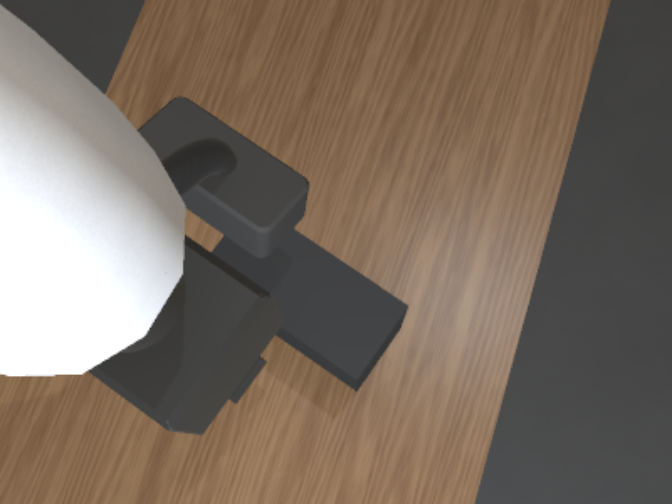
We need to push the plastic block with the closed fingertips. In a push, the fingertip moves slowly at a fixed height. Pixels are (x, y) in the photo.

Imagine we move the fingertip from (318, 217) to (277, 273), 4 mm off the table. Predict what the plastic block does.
It slides, and turns counterclockwise by about 15° (seen from above).
